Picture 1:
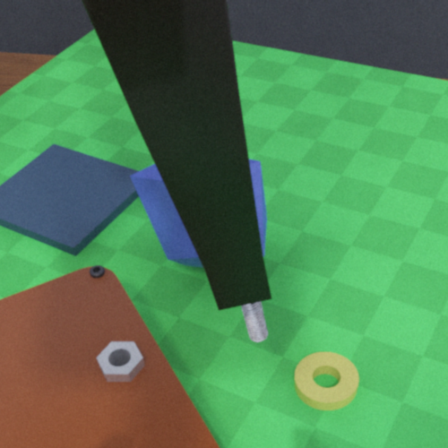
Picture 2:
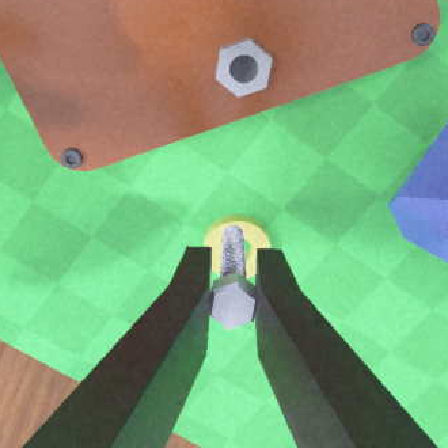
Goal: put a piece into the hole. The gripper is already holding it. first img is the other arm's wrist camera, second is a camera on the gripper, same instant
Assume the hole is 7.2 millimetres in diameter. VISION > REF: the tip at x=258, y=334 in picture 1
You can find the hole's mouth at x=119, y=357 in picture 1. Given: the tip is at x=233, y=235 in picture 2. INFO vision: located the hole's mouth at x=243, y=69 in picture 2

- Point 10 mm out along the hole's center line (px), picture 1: x=113, y=337
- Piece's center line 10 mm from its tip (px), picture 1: x=253, y=314
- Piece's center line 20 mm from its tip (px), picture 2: x=233, y=268
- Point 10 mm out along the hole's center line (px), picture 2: x=245, y=79
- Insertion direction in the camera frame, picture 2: [-0.01, -0.33, 0.94]
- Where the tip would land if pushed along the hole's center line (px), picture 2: x=232, y=226
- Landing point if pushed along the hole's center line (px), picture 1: x=258, y=344

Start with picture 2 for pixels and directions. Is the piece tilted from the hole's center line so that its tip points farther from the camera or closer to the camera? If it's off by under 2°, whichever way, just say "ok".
Farther

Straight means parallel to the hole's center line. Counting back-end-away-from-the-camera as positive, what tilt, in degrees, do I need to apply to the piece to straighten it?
8 degrees

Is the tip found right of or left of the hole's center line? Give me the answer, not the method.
Left

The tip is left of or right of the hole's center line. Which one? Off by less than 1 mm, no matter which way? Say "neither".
Left

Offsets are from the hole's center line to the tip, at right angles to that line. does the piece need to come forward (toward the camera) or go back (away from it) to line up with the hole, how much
forward, 43 mm

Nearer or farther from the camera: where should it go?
nearer
